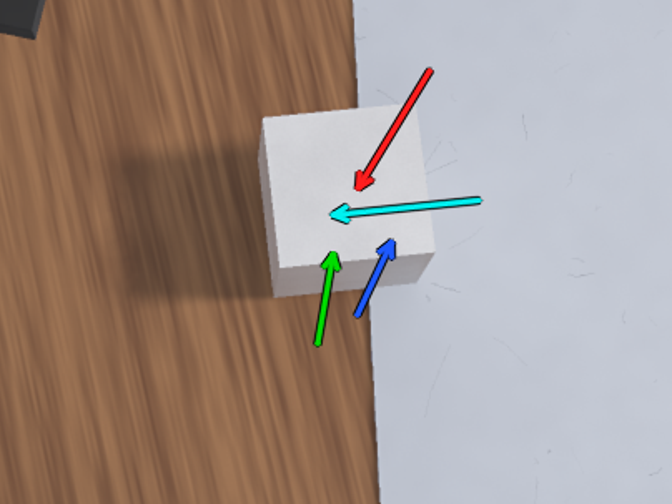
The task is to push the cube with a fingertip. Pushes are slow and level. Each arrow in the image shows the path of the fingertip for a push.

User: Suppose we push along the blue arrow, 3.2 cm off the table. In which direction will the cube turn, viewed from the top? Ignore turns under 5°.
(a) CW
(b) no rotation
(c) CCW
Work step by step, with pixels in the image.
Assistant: The push goes from (357, 315) to (391, 242).
In the image, it goes mostly up.
The center of mass is at (342, 203).
The push's line passes right of the center of mass.
Pushing up, right of the center of mass, turns it counterclockwise.
Answer: c
